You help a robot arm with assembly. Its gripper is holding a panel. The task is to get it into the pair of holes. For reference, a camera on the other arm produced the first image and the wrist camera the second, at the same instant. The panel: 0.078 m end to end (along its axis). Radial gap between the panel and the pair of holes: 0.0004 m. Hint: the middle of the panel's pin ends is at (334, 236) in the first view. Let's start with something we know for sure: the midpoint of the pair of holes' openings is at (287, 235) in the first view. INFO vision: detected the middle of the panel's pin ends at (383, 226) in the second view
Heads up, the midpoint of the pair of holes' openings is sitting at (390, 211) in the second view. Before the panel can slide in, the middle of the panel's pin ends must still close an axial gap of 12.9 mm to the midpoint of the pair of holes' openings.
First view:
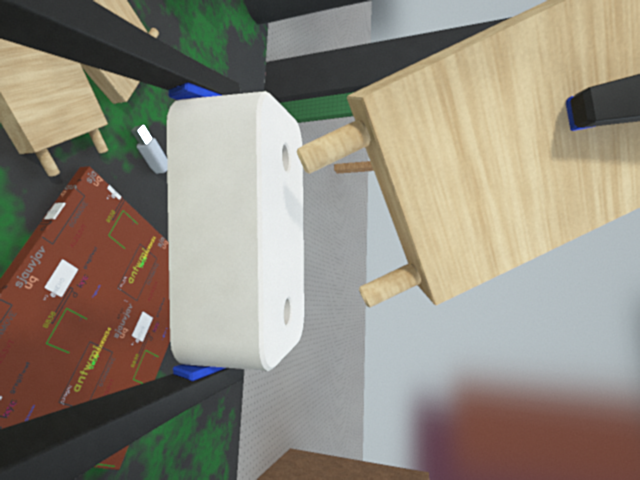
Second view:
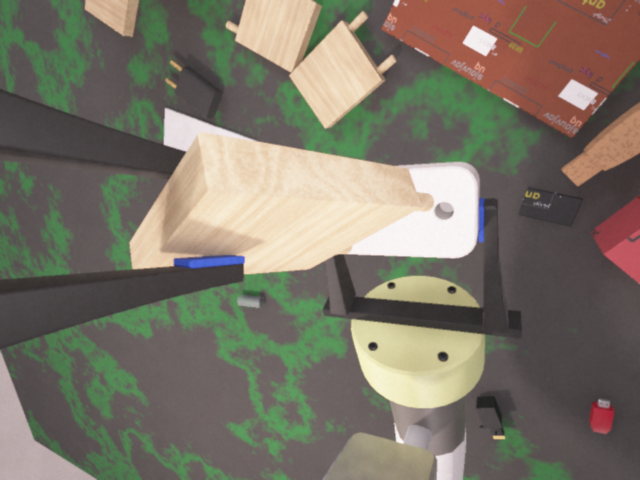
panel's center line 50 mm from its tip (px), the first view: (520, 147)

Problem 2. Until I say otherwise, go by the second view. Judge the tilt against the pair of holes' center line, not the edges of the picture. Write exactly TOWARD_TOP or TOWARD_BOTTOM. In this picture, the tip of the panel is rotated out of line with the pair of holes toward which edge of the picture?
TOWARD_BOTTOM

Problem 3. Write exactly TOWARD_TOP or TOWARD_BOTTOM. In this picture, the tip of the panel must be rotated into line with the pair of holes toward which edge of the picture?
TOWARD_TOP
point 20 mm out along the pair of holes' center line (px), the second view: (376, 222)
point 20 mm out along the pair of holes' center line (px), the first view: (365, 234)
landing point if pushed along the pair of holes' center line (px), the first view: (283, 236)

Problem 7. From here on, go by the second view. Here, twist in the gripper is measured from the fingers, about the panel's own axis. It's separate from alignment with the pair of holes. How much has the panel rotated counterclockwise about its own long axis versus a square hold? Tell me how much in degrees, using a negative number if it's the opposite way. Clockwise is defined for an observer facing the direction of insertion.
24

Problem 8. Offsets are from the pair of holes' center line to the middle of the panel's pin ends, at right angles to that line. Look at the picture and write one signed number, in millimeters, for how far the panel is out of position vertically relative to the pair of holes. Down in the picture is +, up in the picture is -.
+2.9 mm

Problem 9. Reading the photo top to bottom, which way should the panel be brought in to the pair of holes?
Toward the top
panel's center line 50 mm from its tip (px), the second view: (264, 224)

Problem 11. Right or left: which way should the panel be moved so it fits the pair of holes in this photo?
left

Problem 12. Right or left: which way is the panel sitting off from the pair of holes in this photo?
right

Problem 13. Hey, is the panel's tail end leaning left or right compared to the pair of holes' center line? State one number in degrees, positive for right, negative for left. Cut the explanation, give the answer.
-26
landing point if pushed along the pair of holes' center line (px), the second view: (392, 219)

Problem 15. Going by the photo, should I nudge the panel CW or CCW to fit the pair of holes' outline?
Nudge it 26° CW.

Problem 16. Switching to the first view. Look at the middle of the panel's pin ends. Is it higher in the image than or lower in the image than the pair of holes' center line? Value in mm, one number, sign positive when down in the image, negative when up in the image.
0.4

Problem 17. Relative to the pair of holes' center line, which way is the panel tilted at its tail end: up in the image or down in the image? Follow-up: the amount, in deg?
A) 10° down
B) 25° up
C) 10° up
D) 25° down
B

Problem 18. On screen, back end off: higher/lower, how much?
Higher, 25°
